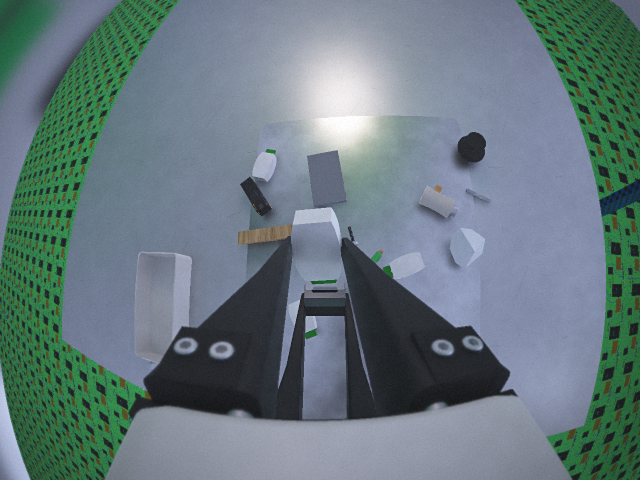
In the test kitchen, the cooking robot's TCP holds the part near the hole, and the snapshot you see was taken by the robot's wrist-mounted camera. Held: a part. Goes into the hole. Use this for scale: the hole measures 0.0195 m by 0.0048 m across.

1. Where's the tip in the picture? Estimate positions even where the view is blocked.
(324, 282)
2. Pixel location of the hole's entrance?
(324, 289)
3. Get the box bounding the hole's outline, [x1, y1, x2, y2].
[312, 287, 337, 292]
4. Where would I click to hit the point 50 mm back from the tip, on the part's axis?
(313, 220)
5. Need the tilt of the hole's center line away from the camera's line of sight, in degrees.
39 degrees
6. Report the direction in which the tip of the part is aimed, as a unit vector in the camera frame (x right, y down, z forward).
[0.13, 0.79, 0.60]
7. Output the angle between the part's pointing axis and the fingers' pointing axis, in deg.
72 degrees
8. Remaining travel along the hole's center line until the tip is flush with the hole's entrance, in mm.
24 mm
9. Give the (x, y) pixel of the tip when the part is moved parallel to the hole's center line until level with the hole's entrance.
(324, 303)
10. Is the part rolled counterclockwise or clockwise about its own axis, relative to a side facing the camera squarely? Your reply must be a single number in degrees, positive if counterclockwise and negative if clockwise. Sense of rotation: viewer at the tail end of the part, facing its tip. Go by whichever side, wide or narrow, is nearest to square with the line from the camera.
-9
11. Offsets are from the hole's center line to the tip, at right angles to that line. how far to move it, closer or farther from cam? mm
farther, 13 mm
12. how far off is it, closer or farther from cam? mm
closer, 13 mm
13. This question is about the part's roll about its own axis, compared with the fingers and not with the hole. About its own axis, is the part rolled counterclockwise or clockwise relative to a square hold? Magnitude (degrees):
Clockwise, 4 degrees
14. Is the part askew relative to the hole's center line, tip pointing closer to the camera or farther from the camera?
Closer
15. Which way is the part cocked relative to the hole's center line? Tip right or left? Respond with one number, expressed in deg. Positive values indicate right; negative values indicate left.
6
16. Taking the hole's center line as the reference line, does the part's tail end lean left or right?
Left
